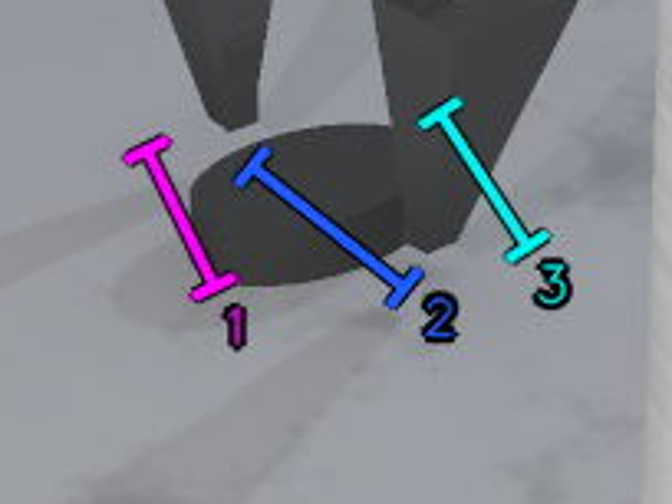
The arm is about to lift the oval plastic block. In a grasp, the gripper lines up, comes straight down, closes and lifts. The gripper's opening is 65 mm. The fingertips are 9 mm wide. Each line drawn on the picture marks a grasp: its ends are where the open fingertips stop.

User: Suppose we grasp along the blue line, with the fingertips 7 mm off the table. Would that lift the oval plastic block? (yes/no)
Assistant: yes
